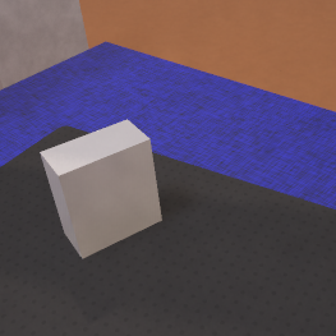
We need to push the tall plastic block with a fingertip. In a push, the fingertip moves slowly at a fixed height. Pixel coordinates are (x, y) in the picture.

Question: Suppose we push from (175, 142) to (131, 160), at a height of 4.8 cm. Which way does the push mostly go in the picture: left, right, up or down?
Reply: left

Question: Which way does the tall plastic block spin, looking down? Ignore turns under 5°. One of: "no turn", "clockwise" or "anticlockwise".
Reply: no turn
